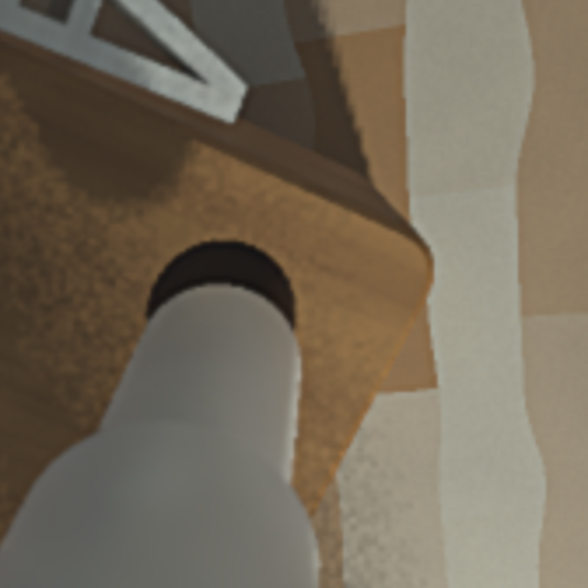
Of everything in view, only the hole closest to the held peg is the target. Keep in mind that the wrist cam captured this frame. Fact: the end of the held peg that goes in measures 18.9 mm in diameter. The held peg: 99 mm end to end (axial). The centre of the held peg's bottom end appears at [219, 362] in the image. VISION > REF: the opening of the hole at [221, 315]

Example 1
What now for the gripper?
Swing the held peg's rear end 8° right and 3° farther from the camera, pivoting on its tip. Move the held peg 0.0018 m right. Then slide it straight in.
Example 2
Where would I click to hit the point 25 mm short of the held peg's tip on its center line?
[201, 430]
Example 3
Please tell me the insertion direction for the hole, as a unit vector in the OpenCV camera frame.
[-0.02, -0.46, 0.89]
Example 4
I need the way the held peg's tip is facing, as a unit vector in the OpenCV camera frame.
[0.13, -0.45, 0.89]
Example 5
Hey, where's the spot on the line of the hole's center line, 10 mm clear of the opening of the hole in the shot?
[227, 336]
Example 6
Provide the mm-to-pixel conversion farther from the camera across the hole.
7.8
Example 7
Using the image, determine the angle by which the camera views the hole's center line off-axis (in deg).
15
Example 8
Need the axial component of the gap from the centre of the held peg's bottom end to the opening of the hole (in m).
0.0186
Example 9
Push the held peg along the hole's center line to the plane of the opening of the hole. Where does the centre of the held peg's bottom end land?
[208, 321]
